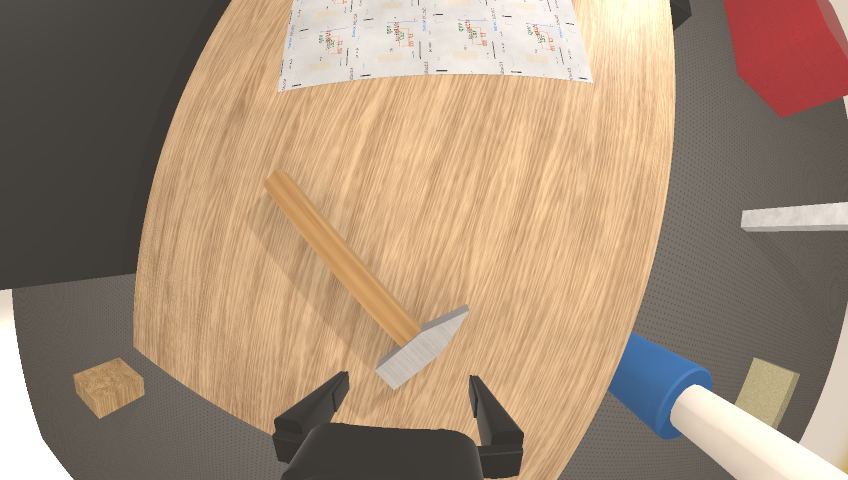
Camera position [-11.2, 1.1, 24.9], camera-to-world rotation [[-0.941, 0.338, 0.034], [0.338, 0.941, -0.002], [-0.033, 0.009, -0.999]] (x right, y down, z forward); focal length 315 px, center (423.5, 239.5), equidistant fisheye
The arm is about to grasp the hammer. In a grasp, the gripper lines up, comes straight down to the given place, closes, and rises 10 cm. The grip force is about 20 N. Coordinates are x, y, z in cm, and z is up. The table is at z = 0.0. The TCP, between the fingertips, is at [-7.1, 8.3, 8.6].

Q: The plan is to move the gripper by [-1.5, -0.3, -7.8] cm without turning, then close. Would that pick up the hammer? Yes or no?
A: No

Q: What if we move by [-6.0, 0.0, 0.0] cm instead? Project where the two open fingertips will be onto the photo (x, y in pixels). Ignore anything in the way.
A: [448, 351] and [566, 345]

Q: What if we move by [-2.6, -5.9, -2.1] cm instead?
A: [361, 265] and [475, 266]

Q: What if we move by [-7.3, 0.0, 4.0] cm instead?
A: [481, 373] and [620, 360]

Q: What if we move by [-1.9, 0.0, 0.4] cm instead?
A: [378, 374] and [502, 375]
